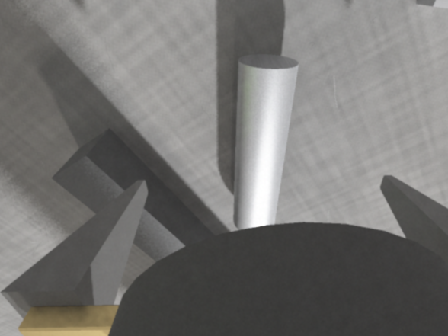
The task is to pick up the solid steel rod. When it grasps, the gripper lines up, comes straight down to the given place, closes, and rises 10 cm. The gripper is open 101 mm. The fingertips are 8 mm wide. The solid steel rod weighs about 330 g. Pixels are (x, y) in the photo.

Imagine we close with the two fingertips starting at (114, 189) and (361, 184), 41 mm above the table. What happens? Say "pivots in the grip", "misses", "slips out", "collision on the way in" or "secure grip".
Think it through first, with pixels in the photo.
Way in: clear.
Between the pads: nothing. They close 16 mm short of it.
Answer: misses
